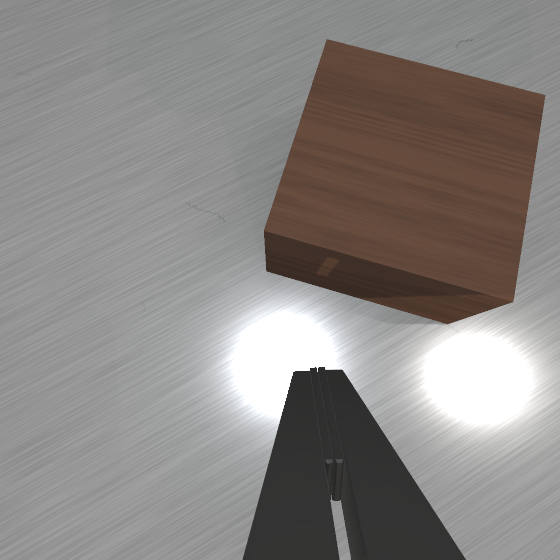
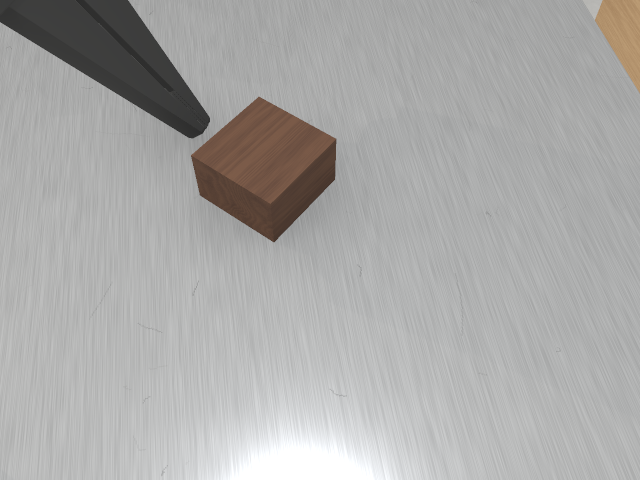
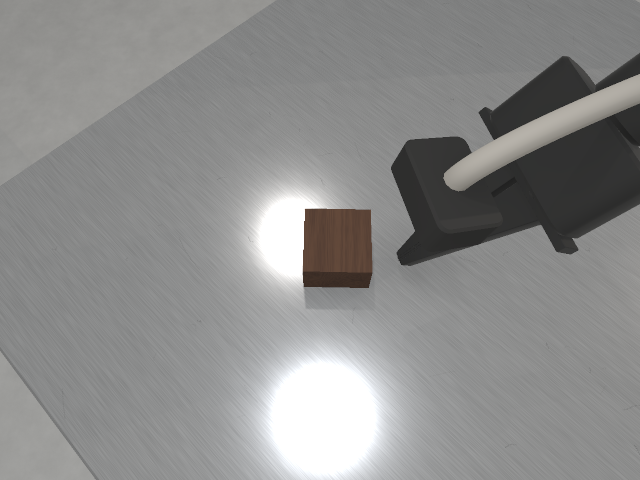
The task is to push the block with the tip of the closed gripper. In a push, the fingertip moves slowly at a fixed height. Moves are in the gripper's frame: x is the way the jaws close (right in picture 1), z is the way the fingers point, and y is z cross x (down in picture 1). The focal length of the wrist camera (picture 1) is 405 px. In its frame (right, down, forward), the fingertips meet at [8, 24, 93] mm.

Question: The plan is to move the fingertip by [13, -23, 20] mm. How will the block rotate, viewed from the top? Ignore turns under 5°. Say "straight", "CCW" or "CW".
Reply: straight

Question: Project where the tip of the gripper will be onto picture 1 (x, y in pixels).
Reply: [363, 257]

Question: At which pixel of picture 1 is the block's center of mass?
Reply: [391, 192]
